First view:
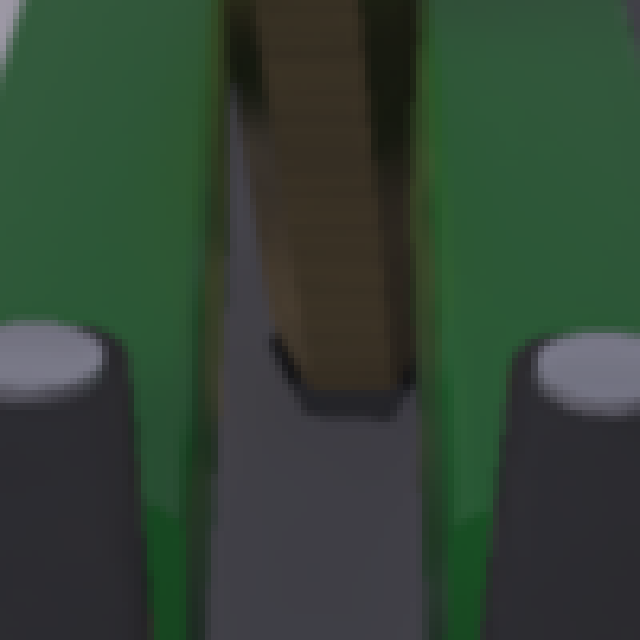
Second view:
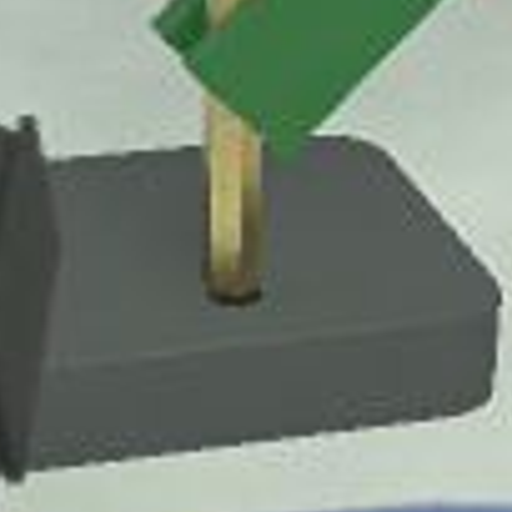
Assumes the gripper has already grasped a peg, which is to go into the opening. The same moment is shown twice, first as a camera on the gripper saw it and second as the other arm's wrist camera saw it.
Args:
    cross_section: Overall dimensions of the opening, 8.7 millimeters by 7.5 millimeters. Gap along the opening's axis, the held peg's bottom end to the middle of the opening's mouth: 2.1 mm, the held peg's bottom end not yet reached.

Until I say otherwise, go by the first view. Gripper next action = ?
Swing the peg's upper end 3° right, pivoting on its lower end. Roll it 2° clockwise, as seen from its upper end. Shift the peg 1 mm to the near side. Then slide it straight in.
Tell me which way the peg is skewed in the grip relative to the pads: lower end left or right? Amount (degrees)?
Right, 3°
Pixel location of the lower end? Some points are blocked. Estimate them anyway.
(352, 320)
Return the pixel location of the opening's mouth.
(352, 347)
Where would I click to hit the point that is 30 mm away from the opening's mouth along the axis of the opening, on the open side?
(358, 143)
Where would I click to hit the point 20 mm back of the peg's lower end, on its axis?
(337, 184)
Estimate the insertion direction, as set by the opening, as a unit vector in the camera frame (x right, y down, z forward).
[0.03, 0.47, 0.88]
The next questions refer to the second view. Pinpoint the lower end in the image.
(230, 282)
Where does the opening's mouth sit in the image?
(234, 294)
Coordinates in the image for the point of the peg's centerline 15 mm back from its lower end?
(231, 188)
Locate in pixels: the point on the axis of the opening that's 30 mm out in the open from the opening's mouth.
(237, 98)
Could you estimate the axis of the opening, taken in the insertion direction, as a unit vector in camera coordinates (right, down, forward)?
[-0.02, 0.88, 0.47]
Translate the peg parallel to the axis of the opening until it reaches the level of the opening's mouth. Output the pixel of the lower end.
(229, 295)
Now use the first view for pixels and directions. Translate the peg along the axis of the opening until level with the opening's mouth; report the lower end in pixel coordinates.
(352, 333)
